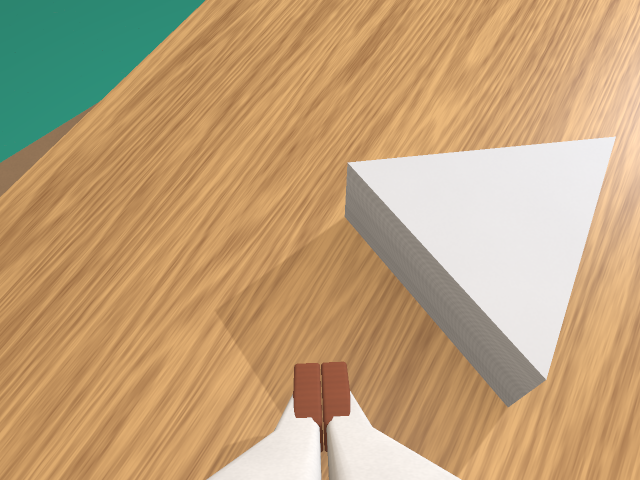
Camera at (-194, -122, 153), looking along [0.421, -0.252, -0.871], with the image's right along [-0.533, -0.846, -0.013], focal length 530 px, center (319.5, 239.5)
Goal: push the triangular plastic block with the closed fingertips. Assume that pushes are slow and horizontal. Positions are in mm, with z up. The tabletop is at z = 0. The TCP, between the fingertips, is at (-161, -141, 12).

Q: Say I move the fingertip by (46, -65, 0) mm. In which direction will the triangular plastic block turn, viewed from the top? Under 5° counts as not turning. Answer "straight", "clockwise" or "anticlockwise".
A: clockwise
